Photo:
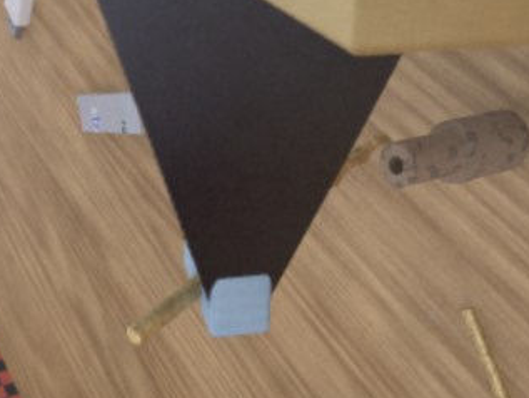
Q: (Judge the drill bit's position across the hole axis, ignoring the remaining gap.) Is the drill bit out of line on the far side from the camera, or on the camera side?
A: On the camera side, 13 mm.
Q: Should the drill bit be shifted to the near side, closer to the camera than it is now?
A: No
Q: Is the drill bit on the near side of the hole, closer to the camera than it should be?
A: Yes
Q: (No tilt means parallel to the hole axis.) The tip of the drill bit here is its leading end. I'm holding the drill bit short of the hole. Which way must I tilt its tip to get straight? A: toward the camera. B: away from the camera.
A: A
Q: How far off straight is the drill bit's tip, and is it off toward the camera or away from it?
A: 3°, away from the camera
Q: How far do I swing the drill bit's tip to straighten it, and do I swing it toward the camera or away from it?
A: 3°, toward the camera
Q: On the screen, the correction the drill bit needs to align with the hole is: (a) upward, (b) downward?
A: (b) downward
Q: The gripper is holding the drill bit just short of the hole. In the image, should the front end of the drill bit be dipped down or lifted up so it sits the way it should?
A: down
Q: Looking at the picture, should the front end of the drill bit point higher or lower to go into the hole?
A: lower
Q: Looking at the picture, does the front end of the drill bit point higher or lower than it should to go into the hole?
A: higher
